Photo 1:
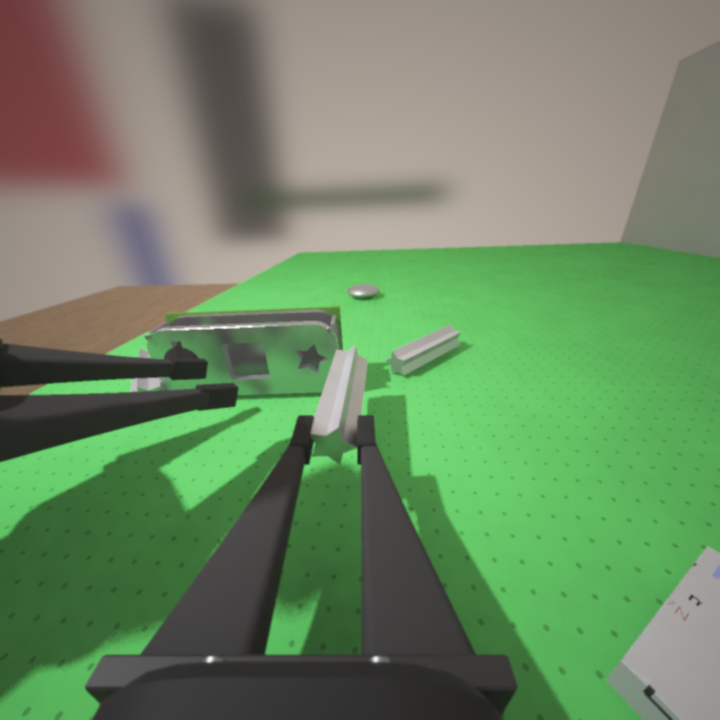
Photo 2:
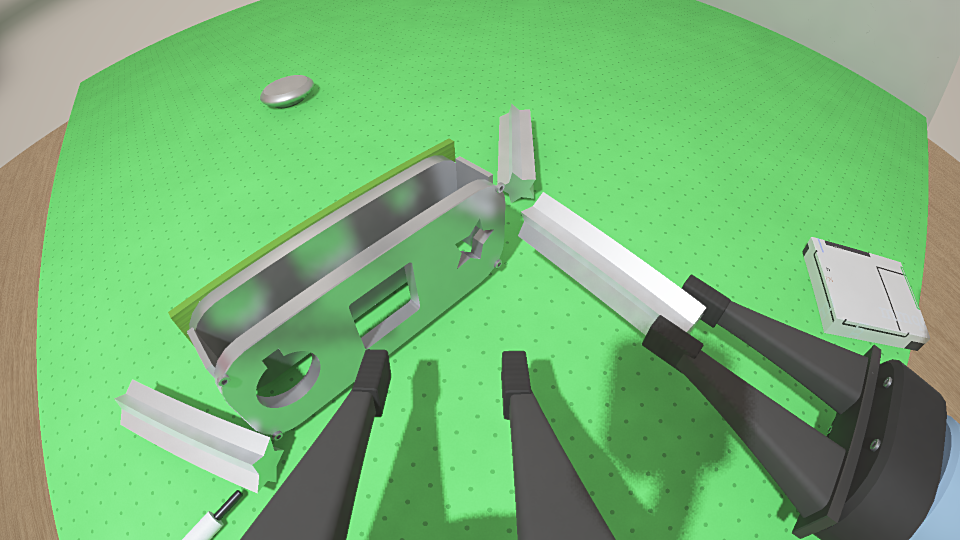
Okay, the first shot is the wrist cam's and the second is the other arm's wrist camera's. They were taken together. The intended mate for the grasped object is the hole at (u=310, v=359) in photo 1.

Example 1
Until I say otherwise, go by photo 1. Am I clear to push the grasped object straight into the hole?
No. Swing the grasped object's rear end 4° to the right, pivoting on its leading end. Turn it 2° anticlockwise, as seen from its rear end. Shift the grasped object 31 mm to the left and 12 mm further from the camera. Then guide it straight in.
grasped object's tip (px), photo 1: [350, 359]
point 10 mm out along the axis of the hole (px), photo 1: [309, 365]
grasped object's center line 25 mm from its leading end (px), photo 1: [346, 375]
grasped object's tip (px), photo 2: [534, 215]
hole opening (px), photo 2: [473, 244]
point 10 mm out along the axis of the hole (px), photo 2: [488, 254]
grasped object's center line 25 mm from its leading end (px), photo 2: [571, 241]
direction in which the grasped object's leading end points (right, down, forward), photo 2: [-0.66, -0.57, 0.49]
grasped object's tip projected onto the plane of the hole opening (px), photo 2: [519, 205]
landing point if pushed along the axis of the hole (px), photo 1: [350, 353]
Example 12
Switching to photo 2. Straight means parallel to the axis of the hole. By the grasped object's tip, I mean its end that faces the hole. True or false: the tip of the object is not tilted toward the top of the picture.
False
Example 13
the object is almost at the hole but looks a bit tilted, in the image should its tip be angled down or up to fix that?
its tip should be angled down.
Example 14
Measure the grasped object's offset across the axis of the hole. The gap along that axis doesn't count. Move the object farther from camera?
No
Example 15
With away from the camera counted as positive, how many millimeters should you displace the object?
-18 mm
